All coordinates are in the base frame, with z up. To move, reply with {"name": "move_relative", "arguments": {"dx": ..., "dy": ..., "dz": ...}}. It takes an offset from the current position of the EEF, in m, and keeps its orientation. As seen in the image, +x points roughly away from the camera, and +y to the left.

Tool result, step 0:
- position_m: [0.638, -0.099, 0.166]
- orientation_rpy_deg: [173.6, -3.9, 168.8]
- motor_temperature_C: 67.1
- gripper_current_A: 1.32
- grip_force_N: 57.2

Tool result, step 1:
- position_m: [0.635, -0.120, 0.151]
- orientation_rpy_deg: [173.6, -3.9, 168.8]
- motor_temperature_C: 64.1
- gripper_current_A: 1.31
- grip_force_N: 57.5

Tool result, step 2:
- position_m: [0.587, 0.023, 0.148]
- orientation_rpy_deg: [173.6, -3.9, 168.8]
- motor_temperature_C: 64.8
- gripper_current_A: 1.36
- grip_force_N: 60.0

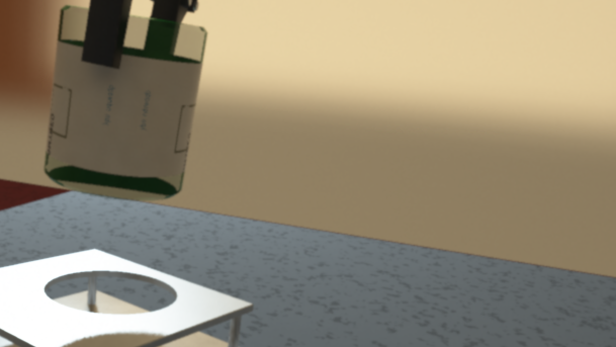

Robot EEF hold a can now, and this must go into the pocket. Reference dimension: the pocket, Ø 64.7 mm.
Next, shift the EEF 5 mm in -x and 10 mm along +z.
{"name": "move_relative", "arguments": {"dx": -0.005, "dy": 0.000, "dz": 0.010}}
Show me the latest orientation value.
[173.6, -3.9, 168.8]
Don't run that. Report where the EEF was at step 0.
[0.638, -0.099, 0.166]
